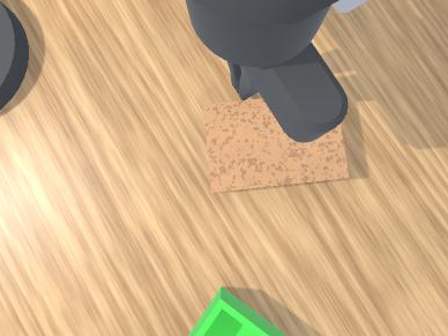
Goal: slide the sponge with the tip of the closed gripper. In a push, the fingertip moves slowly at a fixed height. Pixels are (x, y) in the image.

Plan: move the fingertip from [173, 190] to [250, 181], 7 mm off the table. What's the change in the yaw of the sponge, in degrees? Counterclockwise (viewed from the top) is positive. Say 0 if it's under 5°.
22
